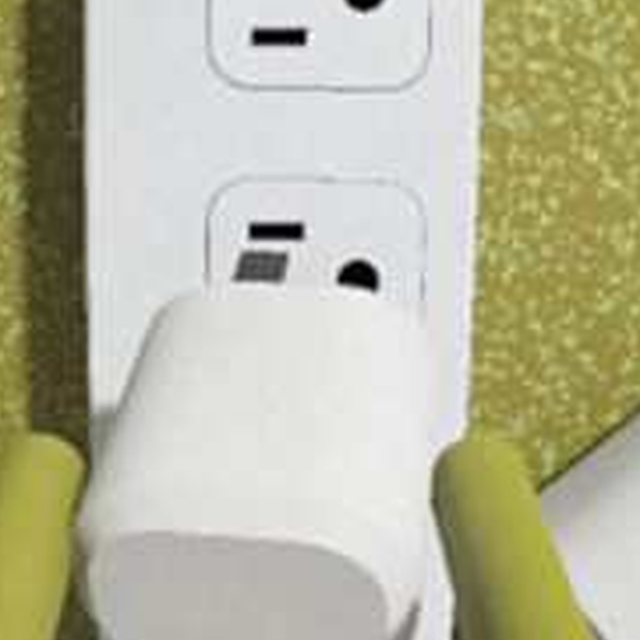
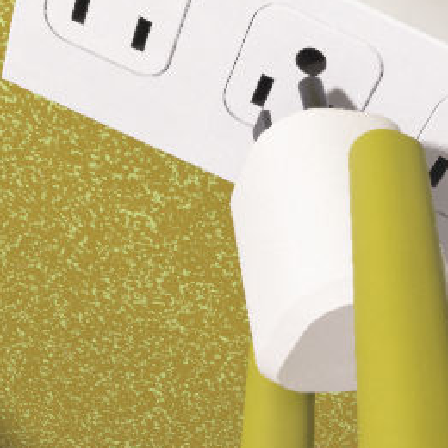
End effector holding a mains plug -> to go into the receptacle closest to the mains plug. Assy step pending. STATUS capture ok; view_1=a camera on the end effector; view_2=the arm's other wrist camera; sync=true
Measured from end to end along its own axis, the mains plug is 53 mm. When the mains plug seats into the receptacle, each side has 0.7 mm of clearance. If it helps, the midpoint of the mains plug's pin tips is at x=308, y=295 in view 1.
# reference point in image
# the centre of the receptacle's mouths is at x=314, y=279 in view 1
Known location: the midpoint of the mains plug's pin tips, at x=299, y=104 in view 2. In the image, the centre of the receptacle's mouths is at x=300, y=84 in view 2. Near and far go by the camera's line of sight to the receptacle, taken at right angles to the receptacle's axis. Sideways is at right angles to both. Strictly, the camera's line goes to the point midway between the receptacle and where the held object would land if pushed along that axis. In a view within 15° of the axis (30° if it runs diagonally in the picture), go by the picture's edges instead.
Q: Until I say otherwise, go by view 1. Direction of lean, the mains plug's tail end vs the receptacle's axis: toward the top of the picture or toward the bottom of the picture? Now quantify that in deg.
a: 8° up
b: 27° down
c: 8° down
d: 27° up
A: b
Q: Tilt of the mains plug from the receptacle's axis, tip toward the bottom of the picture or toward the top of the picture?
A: Up
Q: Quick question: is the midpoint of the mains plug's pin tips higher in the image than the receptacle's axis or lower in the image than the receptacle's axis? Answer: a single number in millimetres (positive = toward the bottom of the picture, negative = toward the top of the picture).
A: 1.4
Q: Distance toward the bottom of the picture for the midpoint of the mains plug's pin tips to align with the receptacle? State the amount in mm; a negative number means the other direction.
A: -1.4
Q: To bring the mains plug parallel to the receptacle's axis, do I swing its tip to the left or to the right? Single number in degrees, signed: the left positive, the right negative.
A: 6
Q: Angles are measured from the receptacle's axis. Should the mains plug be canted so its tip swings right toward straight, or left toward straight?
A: Left
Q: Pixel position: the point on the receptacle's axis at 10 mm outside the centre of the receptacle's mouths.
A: x=312, y=289
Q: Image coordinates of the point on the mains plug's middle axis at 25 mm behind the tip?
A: x=280, y=423
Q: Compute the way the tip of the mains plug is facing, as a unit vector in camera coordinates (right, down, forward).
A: [0.16, -0.69, 0.70]
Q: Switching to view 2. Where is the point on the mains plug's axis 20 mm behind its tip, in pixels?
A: x=319, y=185
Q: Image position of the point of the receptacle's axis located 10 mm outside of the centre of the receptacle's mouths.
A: x=287, y=111
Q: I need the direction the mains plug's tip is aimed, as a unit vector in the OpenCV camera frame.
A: [-0.20, -0.78, 0.60]
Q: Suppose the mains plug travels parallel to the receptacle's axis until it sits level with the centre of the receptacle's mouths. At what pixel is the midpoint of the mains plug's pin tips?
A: x=305, y=90
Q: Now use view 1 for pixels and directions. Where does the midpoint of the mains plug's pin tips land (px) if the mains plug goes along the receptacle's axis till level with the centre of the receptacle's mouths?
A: x=309, y=289
